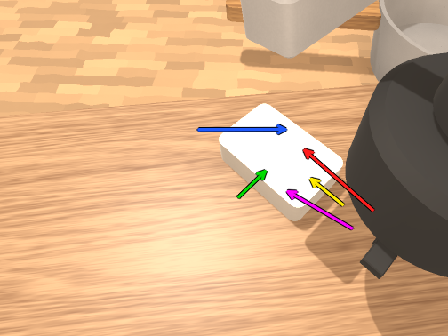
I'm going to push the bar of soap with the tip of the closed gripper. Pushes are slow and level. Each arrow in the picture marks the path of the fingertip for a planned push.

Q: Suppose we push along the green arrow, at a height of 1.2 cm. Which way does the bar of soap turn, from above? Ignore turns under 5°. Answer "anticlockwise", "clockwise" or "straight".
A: straight
